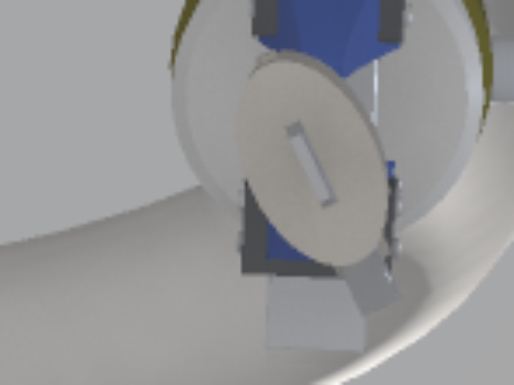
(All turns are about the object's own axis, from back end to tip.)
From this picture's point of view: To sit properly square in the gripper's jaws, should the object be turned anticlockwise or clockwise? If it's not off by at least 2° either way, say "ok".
Clockwise
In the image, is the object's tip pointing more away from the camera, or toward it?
Toward
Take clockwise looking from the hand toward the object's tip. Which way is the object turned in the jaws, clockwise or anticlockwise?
Clockwise
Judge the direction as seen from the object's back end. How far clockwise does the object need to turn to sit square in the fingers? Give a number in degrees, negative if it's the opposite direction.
-27.9
